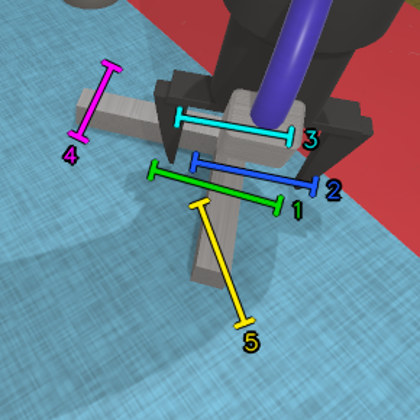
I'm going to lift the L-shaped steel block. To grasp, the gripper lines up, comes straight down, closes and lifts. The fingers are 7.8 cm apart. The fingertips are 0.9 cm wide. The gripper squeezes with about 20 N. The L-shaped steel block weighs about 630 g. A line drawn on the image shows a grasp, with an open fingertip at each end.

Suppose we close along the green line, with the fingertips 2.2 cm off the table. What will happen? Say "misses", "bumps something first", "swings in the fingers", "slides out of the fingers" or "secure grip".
misses
